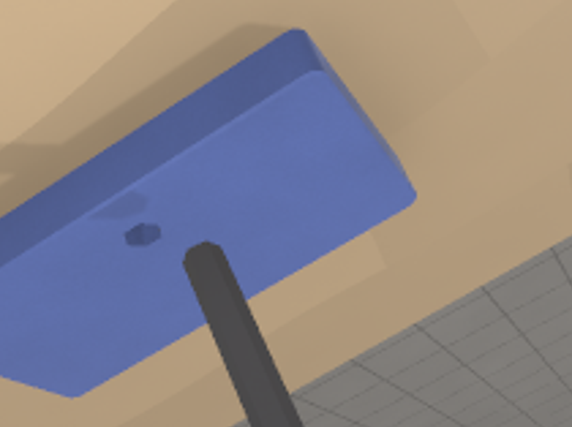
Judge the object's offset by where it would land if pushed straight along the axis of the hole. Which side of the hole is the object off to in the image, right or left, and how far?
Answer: Right, 8.6 mm
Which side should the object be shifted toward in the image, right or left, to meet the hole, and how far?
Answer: Left, 8.6 mm
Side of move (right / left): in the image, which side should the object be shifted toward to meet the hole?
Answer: Left
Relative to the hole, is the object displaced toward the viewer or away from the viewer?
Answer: Toward the viewer
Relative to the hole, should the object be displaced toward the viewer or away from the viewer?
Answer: Away from the viewer
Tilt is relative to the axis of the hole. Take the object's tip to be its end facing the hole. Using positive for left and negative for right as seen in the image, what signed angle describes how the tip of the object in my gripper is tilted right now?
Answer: 5°
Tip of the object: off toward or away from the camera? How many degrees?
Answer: Away, 2°
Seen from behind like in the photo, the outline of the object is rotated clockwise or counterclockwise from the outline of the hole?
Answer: clockwise
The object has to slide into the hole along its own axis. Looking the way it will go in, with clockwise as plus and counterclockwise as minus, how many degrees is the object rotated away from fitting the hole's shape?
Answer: +19°
